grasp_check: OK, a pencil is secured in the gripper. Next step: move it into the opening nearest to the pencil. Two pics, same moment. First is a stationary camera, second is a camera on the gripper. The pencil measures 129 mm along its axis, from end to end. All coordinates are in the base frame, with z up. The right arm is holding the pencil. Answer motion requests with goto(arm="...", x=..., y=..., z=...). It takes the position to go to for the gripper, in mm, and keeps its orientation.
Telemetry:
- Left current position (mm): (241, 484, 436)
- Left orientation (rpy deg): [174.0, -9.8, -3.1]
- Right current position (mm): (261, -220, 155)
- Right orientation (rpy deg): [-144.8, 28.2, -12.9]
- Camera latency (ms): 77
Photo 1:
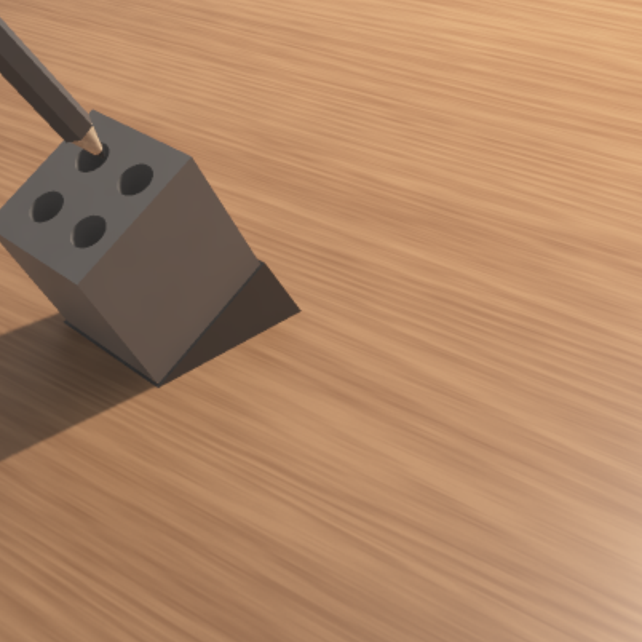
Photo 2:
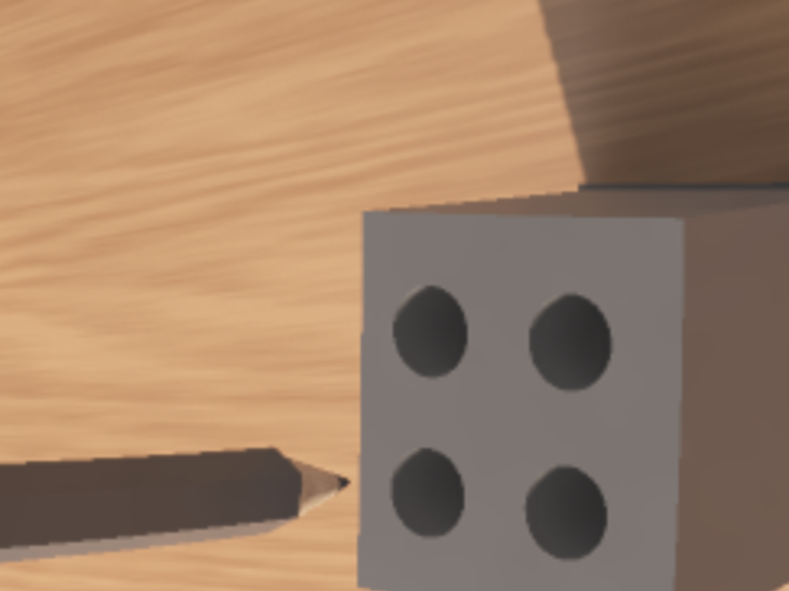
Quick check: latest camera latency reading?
77 ms
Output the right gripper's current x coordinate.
261 mm
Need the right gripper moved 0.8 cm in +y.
goto(arm="right", x=261, y=-212, z=155)
